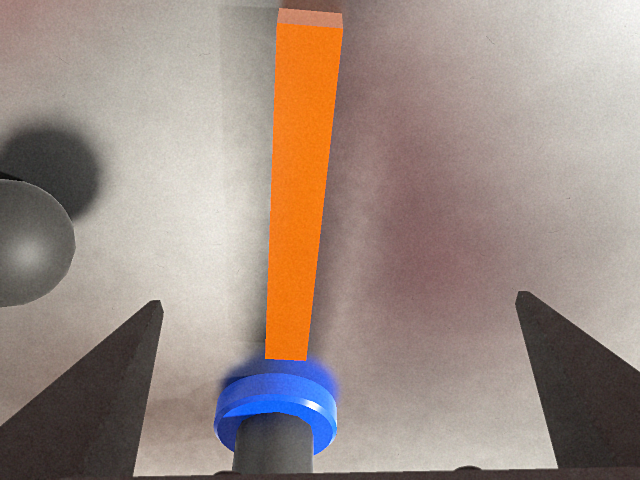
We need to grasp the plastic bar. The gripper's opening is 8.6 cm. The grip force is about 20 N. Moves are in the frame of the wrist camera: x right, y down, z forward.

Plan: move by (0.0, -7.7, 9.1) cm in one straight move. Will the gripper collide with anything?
No

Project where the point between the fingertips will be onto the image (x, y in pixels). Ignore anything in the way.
(330, 85)
